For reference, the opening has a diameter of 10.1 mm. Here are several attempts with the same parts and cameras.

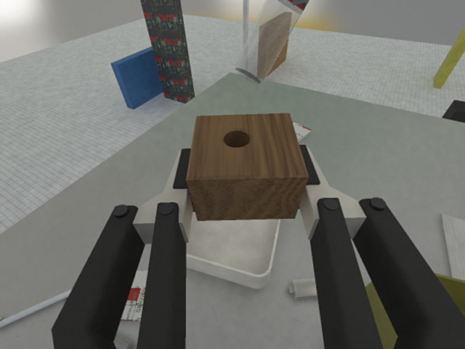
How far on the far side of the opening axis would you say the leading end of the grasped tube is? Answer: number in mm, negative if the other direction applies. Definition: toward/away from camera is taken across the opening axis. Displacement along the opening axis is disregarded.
-2.0

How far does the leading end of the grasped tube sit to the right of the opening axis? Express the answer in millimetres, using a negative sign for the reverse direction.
3.8

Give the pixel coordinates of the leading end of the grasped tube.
(248, 75)

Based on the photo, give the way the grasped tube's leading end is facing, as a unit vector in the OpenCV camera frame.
[-0.44, 0.68, 0.59]

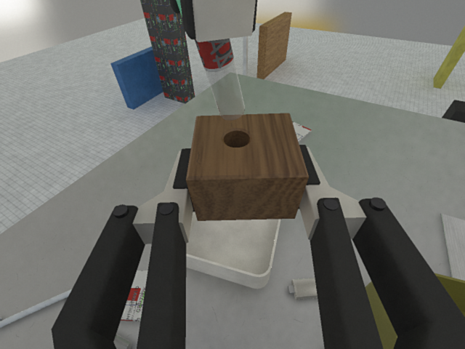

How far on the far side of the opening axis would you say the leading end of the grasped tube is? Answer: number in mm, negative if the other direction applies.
4.3

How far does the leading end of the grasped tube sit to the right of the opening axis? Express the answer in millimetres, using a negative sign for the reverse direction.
-1.2

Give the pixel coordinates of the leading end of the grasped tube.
(232, 112)

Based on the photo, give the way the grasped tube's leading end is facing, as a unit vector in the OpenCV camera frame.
[0.22, 0.59, 0.78]
